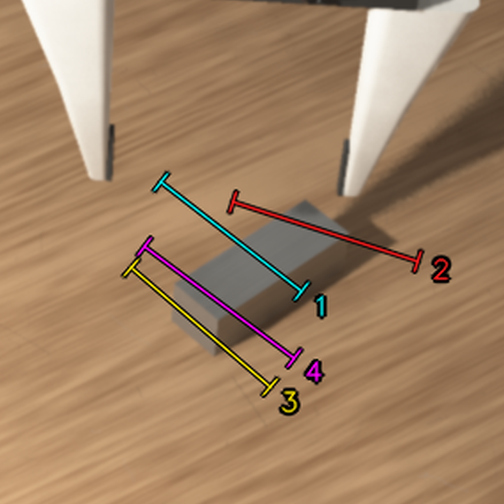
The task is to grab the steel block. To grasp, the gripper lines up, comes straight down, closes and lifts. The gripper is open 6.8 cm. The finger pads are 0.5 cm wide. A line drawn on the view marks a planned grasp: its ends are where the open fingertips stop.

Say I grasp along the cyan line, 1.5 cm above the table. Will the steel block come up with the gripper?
Yes
